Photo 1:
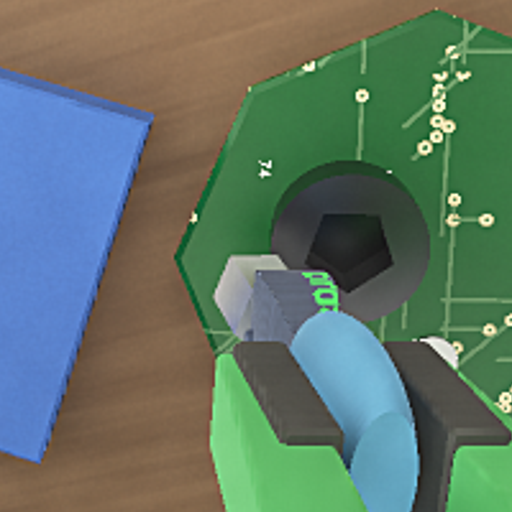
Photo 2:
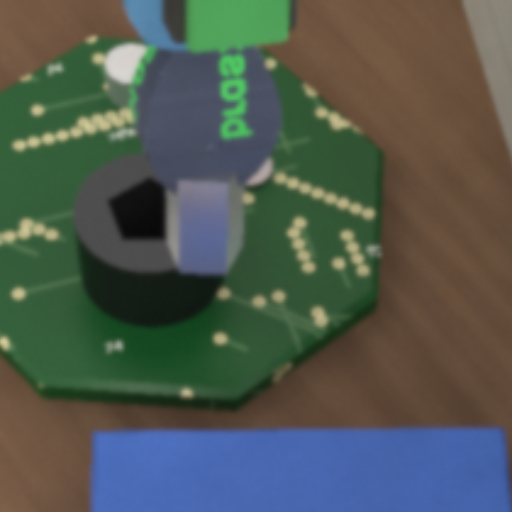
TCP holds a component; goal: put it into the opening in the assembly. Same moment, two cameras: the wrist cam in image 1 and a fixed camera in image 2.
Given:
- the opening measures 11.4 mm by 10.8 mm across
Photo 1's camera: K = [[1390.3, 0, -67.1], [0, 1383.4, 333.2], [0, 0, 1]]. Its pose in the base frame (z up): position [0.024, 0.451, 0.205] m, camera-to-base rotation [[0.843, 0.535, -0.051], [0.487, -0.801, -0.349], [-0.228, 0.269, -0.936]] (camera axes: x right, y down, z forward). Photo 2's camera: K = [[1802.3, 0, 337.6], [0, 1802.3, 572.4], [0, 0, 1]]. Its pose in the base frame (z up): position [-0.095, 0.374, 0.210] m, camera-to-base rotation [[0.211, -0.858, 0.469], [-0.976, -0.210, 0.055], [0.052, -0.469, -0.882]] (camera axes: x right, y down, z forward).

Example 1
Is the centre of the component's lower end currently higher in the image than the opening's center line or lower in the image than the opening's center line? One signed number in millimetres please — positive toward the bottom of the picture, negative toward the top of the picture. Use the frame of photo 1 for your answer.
4
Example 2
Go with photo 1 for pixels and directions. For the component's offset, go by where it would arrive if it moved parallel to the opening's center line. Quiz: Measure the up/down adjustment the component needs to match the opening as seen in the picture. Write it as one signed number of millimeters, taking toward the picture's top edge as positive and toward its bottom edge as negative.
+4 mm
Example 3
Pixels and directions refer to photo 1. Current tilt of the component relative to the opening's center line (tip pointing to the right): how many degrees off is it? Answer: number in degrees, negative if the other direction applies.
-13
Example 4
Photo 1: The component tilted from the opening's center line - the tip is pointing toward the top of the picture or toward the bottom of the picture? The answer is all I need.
up
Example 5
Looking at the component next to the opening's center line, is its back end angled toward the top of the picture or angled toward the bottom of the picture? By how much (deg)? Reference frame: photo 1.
5 degrees down
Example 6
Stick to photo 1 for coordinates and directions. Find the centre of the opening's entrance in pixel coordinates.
(349, 250)
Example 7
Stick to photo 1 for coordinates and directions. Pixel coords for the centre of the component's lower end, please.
(250, 284)
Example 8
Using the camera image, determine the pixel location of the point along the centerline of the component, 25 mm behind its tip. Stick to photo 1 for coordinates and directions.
(296, 354)
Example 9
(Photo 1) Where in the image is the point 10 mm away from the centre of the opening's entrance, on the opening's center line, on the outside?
(353, 267)
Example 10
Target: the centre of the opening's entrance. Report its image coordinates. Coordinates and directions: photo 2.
(149, 211)
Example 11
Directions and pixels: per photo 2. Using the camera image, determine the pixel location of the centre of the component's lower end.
(204, 254)
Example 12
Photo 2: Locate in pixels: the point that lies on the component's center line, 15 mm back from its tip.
(205, 157)
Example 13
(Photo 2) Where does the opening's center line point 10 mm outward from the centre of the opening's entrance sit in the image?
(146, 161)
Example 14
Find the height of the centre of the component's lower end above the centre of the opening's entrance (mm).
5
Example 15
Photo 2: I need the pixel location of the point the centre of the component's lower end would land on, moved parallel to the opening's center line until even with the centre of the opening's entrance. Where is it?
(204, 276)
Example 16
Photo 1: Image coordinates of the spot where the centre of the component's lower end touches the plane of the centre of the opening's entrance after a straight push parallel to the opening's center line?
(250, 276)
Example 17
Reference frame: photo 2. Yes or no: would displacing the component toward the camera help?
No
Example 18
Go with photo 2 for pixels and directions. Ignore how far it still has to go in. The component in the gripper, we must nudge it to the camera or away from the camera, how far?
Away from the camera, 11 mm.
